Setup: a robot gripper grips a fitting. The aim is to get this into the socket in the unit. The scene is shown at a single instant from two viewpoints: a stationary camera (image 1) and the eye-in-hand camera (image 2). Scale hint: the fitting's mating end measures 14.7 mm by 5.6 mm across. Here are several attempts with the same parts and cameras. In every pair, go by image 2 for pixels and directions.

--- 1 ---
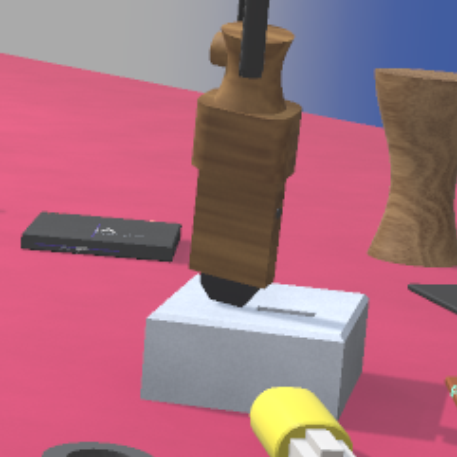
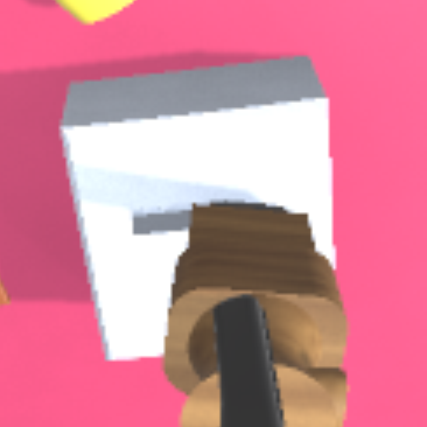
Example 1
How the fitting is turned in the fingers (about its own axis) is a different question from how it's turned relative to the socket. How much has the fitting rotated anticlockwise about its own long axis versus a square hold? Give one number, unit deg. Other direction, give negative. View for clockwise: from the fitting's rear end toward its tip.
-25

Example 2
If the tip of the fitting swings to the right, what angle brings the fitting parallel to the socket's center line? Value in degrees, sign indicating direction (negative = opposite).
-3

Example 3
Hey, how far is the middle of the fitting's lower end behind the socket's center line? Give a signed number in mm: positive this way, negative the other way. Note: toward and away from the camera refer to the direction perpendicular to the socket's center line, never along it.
-0.8

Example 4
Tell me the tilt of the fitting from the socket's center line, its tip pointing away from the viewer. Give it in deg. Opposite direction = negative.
12

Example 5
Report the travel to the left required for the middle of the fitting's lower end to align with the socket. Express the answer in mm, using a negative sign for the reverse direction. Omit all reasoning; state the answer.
15.1
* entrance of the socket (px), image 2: x=169, y=219

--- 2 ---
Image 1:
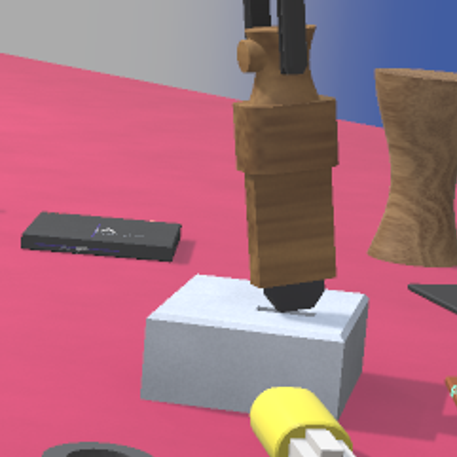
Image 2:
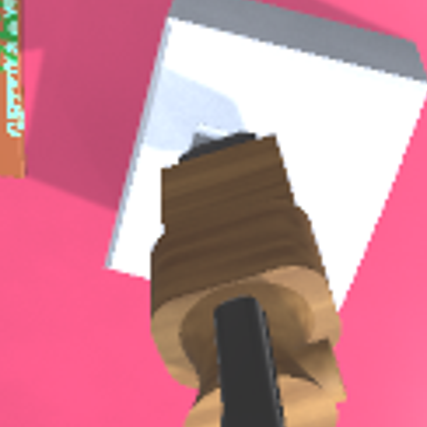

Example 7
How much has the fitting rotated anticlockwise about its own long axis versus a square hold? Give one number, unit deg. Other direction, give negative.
-2

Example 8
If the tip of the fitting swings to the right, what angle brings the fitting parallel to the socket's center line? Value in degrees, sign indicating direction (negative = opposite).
8

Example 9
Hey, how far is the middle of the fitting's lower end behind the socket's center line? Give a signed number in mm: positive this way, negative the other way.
-0.4

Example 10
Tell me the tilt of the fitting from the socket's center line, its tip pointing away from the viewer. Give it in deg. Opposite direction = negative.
1

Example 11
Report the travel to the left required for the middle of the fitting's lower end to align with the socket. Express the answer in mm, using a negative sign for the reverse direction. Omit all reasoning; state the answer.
-2.2
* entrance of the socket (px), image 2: x=232, y=147
